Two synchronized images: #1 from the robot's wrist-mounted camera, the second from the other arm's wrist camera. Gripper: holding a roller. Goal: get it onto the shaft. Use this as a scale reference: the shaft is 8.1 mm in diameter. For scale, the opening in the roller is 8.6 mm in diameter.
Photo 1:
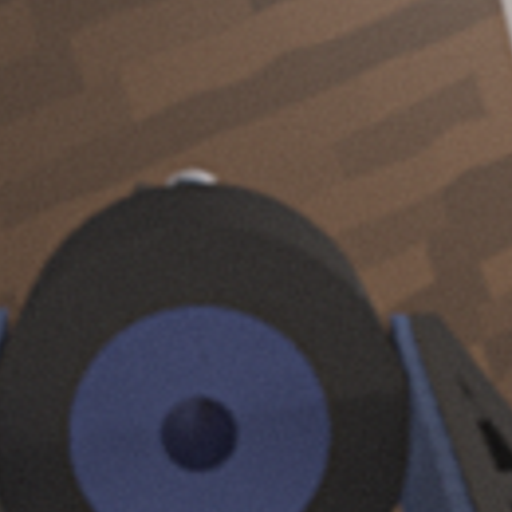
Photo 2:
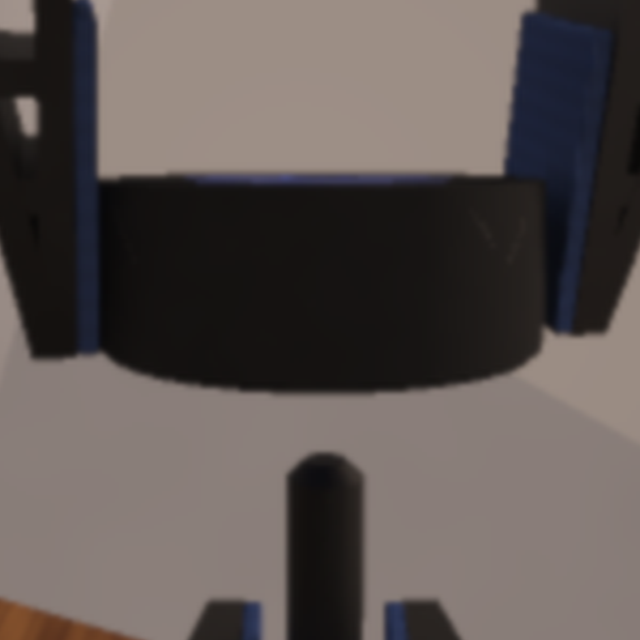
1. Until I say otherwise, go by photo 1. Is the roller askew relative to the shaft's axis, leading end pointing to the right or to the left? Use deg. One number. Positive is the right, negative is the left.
0
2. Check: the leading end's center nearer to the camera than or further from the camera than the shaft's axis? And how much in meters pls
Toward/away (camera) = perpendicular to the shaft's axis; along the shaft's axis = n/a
Nearer, 0.0040 m
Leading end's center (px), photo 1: [197, 359]
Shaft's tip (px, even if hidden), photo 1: [194, 349]
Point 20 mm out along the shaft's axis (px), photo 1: [195, 425]
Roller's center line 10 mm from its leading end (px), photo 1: [198, 398]
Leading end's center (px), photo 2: [318, 342]
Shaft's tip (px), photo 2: [325, 459]
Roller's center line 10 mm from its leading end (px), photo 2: [318, 249]
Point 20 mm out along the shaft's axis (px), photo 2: [325, 267]
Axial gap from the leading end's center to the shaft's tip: 0.0114 m
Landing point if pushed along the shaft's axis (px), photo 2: [318, 447]
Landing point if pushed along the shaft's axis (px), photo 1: [196, 321]
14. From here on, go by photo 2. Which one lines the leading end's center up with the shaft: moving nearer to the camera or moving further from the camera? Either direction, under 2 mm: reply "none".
Nearer
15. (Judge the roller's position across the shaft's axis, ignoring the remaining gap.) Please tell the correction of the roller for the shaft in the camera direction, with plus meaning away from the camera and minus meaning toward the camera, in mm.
-3.9 mm
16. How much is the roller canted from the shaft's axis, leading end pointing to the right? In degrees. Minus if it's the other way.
0
